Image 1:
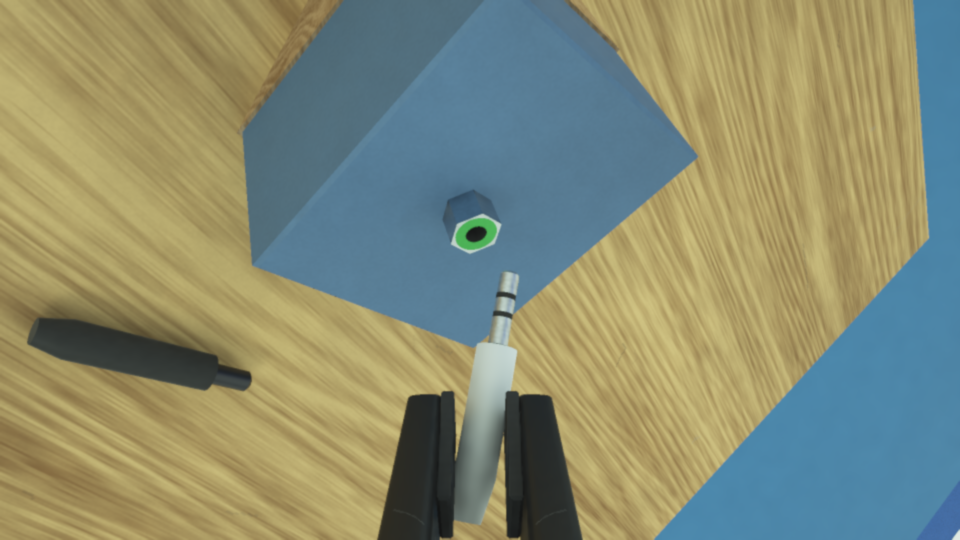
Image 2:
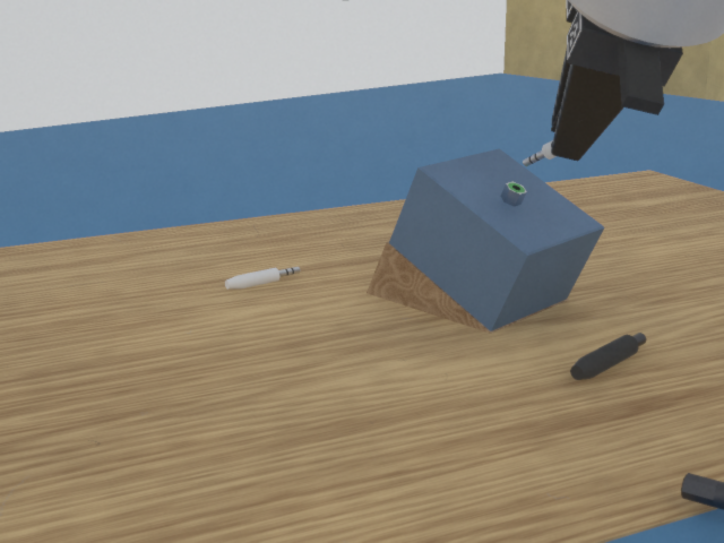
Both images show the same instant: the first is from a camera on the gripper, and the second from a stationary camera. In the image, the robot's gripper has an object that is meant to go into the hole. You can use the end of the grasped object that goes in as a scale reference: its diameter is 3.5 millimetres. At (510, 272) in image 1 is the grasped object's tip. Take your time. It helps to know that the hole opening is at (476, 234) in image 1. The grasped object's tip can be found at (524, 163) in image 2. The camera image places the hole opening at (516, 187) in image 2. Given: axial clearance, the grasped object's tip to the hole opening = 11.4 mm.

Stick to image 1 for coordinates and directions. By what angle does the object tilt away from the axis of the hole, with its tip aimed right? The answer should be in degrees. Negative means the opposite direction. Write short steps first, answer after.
Tip at (510, 272)
30 mm back along its center line: (480, 441)
If it were straight, that would be at (568, 413)
The difference has a component of 95.1 px left
At about 6.26 px/mm, that's 95.1 / 6.26 = 15.2 mm
Its tail end leans asin(15.2 / 30) = 30° that way, so its tip points right
Final answer: 30
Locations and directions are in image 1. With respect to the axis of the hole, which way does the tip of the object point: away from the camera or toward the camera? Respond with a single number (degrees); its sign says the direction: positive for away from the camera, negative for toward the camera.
-19
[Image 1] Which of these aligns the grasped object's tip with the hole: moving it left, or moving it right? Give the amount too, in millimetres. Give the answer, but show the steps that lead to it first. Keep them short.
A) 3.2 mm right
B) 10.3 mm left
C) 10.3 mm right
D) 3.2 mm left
Tip at (510, 272), hole at (476, 234)
Gap along the axis ≈ 11.4 mm
Pushed straight in, it lands at (492, 229)
Its miss has a component of 16.6 px right
Scale that way ≈ 5.24 px/mm
Offset = 16.6 / 5.24 = 3.2 mm
Final answer: D
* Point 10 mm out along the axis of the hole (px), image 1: (490, 271)
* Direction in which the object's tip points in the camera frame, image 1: [0.18, -0.94, 0.30]
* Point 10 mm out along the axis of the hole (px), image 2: (524, 169)
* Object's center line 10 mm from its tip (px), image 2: (540, 155)
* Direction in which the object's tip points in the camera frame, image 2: [-0.61, 0.29, 0.74]
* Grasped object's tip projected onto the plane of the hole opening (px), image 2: (515, 184)
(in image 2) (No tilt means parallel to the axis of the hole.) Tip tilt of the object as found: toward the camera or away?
As found, the tip is tilted 19° away from the camera.
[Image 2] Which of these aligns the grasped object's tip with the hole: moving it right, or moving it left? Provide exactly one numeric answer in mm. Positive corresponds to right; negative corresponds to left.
1.2
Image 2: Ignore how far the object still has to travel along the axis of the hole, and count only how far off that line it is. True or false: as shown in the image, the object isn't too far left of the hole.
False
